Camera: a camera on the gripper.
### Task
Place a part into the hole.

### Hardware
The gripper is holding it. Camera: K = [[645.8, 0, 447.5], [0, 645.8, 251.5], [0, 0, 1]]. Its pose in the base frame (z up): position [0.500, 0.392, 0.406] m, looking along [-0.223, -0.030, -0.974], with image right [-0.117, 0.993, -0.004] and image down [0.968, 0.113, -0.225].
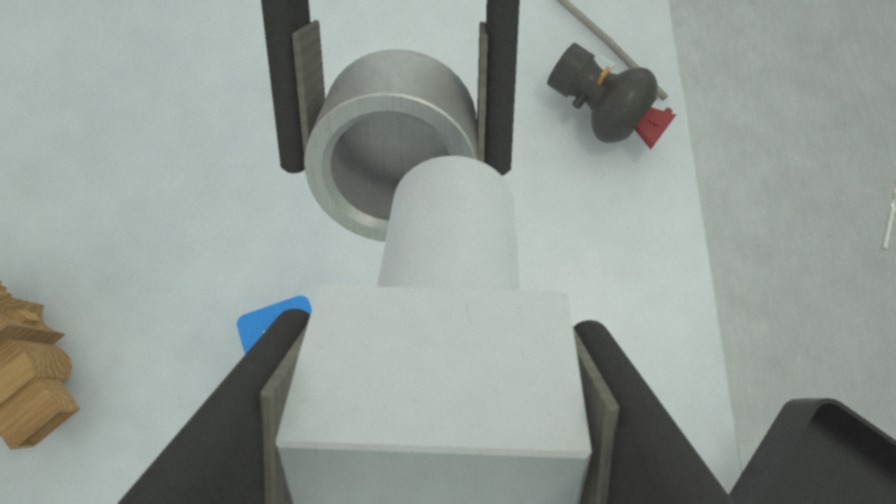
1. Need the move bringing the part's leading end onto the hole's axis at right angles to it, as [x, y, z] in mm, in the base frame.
[0.1, -13.8, 1.3]
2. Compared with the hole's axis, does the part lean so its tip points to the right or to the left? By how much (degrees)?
1 degree right
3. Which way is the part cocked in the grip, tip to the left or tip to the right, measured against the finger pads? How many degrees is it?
1 degree right
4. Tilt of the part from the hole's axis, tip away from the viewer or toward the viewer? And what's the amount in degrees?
1 degree toward
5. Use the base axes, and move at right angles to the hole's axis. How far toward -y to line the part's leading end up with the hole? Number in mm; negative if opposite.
13.8
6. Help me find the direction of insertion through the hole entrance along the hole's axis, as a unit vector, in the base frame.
[-0.77, -0.07, -0.63]
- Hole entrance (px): [391, 174]
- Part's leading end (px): [453, 208]
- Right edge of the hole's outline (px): [452, 182]
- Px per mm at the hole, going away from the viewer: 4.0
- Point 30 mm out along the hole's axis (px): [374, 262]
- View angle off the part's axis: 35 degrees
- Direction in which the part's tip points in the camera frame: [0.04, -0.63, 0.78]
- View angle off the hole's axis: 32 degrees
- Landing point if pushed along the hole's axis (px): [454, 183]
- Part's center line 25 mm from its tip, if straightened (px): [450, 289]
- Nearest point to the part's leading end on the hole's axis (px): [386, 200]
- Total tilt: 1 degree
